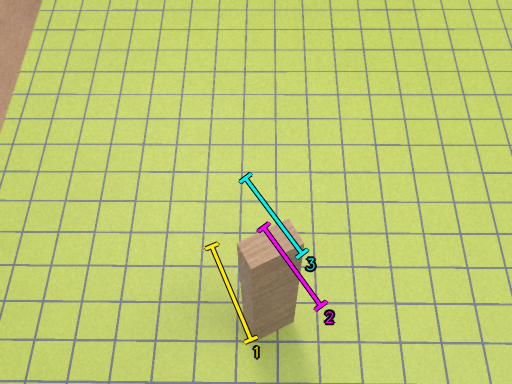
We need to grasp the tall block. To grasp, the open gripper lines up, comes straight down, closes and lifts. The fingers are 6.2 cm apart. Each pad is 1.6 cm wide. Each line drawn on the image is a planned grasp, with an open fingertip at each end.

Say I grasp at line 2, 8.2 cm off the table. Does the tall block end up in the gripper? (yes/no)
yes
